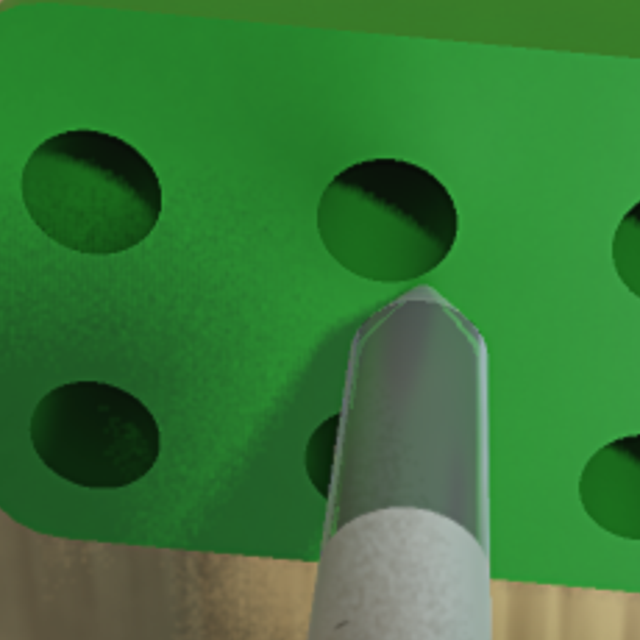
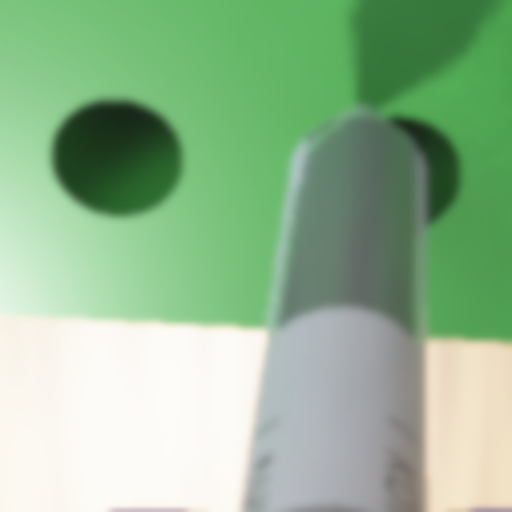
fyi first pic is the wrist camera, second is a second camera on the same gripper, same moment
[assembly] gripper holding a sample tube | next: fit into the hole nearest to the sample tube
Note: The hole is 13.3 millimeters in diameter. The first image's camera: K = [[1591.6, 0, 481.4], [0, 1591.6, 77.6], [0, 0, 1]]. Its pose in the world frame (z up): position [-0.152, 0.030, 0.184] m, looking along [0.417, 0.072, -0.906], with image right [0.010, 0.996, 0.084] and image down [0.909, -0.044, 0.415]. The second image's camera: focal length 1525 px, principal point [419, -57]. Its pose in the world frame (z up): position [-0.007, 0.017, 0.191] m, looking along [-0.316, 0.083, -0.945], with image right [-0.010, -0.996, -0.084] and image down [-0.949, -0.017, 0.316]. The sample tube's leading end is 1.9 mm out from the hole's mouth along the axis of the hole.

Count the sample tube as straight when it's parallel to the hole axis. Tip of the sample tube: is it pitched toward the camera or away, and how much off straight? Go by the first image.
Away, 3°
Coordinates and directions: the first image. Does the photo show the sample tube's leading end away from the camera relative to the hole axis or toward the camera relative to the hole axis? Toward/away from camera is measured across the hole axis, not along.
away
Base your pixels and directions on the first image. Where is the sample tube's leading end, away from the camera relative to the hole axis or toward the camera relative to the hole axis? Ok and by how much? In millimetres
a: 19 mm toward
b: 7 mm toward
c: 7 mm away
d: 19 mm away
c
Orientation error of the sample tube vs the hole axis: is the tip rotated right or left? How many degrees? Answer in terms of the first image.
left, 2 deg
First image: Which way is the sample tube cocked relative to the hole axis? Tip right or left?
left
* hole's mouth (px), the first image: [387, 221]
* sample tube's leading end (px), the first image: [422, 299]
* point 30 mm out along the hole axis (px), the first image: [351, 413]
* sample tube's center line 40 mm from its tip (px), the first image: [403, 578]
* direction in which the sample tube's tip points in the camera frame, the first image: [0.00, -0.37, 0.93]
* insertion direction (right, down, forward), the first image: [0.04, -0.41, 0.91]
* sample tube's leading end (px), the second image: [362, 118]
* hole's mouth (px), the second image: [396, 175]
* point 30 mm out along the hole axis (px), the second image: [405, 347]
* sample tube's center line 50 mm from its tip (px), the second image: [336, 471]
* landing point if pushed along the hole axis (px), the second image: [362, 110]
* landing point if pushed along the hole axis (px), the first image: [424, 288]
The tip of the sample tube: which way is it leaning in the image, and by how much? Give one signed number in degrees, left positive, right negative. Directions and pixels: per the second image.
-2°
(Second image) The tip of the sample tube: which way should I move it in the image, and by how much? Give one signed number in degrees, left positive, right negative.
2°
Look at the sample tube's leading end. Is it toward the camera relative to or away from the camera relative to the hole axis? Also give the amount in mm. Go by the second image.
toward, 7 mm
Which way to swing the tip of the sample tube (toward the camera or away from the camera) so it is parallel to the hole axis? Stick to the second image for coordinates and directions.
away
